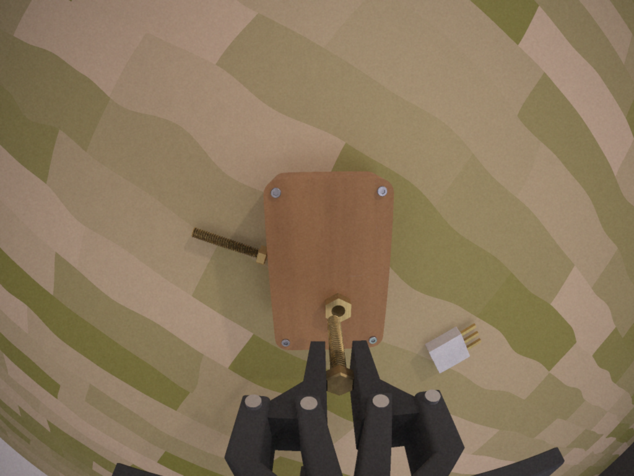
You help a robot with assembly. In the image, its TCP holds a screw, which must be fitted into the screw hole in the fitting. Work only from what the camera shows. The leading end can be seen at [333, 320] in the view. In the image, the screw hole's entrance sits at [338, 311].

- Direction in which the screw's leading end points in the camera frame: [0.00, -0.26, 0.97]
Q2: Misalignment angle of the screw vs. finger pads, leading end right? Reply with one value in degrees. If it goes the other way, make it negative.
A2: 0
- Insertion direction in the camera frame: [-0.02, -0.31, 0.95]
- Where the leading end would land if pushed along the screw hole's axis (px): [332, 312]
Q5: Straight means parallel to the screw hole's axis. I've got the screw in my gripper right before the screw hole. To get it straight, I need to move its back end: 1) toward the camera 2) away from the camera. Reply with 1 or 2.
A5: 2
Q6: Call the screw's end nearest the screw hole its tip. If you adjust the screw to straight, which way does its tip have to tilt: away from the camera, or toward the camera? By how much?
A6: Toward the camera, 3 degrees
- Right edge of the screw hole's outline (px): [345, 310]
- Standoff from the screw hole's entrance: 7.4 mm
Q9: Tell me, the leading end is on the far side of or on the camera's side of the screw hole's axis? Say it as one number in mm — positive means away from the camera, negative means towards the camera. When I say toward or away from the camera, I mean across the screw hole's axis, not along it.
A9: 0.0
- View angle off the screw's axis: 31°
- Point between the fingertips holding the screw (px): [337, 361]
